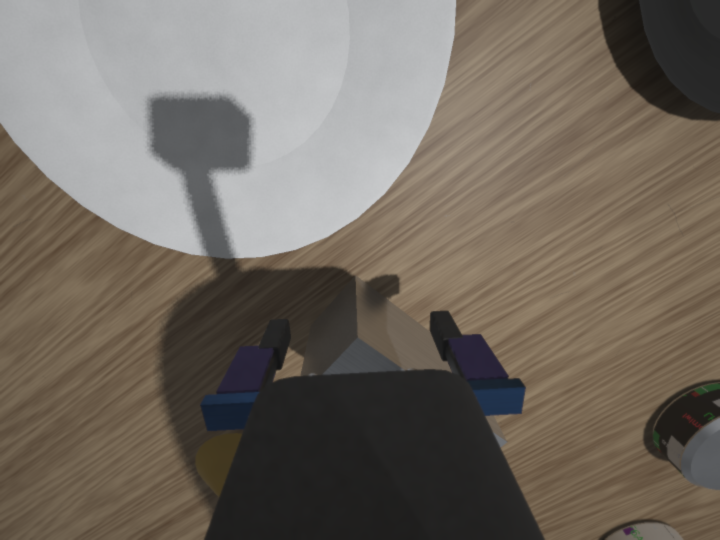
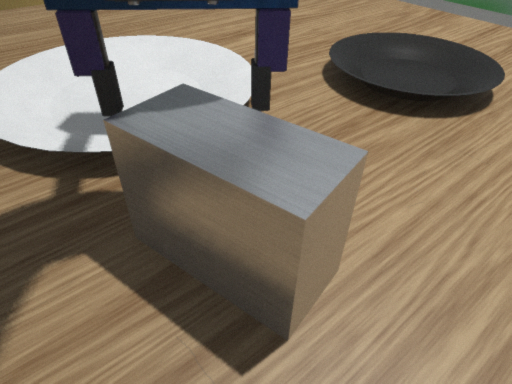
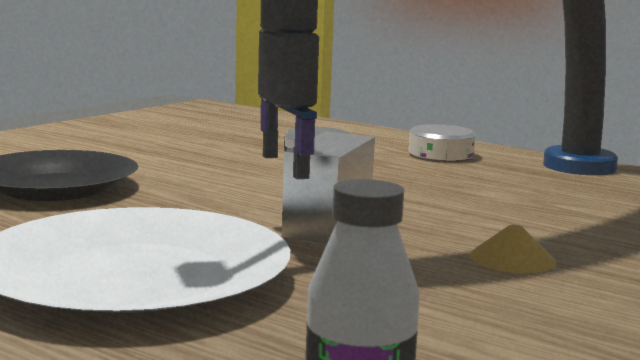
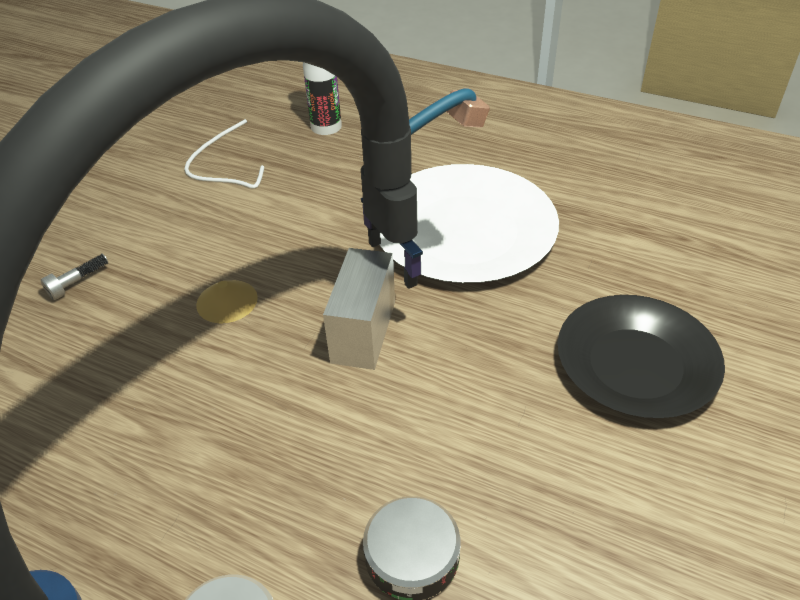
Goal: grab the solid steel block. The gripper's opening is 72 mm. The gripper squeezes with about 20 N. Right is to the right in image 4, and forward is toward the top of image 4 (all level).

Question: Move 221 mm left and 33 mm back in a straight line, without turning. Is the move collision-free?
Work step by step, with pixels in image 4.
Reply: Path of the gripper's tip: (392, 263) to (194, 288)
Height above the table: 64 mm to 64 mm
After 22 mm, a finger hits the solid steel block at (384, 277).
Answer: No
